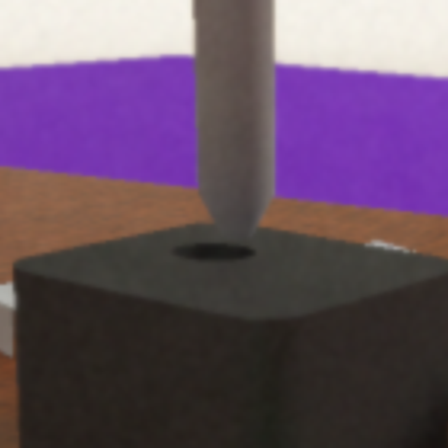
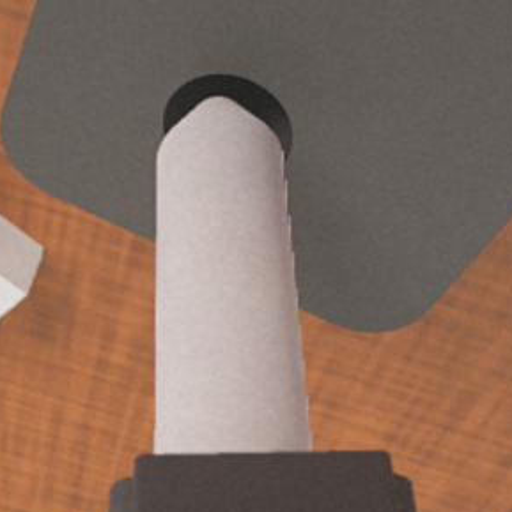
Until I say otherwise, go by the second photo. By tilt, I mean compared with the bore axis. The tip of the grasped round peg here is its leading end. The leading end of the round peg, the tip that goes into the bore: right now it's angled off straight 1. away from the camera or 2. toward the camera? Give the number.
1
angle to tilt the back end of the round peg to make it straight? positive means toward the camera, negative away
-5°
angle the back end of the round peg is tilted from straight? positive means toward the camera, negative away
+5°
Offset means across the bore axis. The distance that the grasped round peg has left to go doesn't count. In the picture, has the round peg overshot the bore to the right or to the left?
It has overshot to the left.
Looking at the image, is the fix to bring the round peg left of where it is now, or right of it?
The fix is to bring it right.
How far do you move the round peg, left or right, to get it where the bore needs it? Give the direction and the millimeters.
1 mm right
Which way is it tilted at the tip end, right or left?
left
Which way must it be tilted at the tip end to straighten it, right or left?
right
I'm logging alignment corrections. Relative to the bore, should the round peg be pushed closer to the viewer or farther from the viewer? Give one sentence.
It should be pushed farther from the viewer.
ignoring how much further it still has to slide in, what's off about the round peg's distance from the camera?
it's too close
